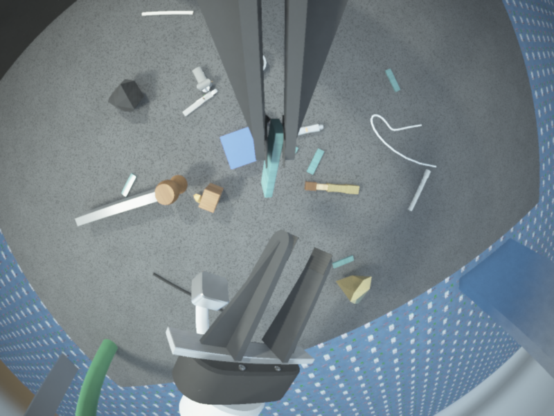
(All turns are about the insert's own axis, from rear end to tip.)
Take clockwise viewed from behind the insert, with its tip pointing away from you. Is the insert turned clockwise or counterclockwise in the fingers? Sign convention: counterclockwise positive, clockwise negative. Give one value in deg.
11.8
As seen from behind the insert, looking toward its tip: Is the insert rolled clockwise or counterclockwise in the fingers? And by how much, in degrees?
11.8° counterclockwise
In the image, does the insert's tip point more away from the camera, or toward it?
away
